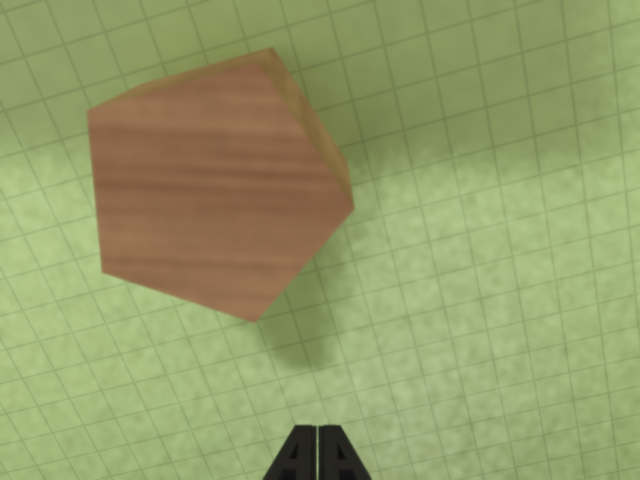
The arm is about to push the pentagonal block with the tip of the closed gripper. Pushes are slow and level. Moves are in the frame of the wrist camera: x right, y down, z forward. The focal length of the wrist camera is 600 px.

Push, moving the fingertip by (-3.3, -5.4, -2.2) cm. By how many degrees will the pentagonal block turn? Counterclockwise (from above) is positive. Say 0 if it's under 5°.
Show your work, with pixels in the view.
The push goes from (317, 434) to (142, 185).
In the view, it goes mostly up.
The center of mass is at (225, 176).
The push's line passes left of the center of mass.
Pushing up, left of the center of mass, turns it clockwise.
Answer: -26

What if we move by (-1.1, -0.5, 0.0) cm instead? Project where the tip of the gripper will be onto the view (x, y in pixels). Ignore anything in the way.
(266, 410)
